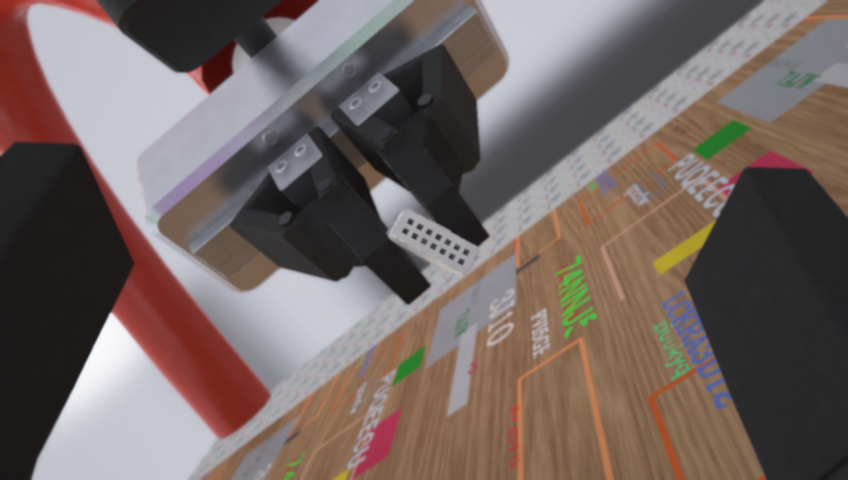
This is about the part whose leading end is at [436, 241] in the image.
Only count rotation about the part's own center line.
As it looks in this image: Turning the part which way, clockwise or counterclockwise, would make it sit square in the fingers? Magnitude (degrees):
Clockwise, 21°
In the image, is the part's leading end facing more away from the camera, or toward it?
Toward
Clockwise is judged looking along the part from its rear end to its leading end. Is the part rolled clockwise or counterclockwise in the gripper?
Clockwise
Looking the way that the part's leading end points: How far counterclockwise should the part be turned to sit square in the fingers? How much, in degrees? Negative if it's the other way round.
+21
